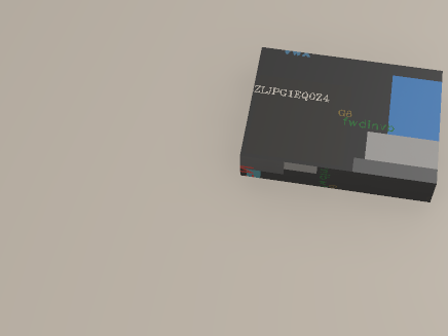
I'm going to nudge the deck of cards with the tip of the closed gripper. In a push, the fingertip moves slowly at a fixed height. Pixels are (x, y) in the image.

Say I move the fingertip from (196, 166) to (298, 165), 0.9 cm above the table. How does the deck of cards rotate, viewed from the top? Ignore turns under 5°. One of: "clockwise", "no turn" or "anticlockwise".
anticlockwise
